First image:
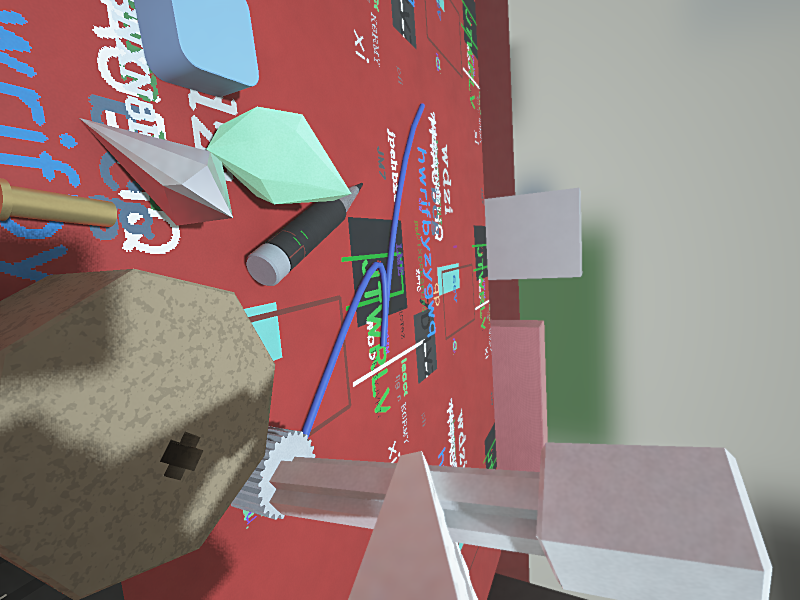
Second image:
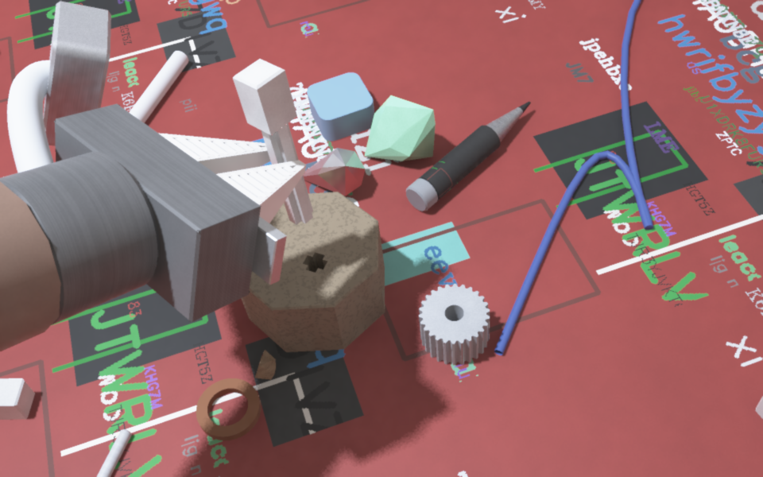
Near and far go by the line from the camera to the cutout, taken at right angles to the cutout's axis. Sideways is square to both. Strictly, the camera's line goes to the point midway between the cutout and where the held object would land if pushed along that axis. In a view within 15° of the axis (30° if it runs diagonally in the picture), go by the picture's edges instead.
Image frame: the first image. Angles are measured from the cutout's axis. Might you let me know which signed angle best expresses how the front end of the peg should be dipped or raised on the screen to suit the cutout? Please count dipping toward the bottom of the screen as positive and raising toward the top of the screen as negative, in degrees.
-5°

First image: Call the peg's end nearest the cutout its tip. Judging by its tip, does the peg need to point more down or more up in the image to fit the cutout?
up

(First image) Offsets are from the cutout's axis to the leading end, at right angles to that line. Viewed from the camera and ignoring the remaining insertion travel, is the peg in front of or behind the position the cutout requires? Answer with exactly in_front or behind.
in_front

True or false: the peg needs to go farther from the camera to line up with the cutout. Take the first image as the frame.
True

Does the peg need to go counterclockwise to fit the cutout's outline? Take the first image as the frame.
Yes

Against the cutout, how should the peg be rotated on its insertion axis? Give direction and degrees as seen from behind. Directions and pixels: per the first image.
Anticlockwise 20°

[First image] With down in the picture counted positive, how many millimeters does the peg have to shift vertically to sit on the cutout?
-1 mm

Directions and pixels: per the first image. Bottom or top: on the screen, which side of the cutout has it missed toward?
bottom

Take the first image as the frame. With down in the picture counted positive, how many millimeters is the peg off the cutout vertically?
1 mm

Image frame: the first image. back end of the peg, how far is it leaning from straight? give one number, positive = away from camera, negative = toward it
-6°

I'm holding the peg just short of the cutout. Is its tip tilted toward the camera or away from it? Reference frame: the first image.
Away from the camera.
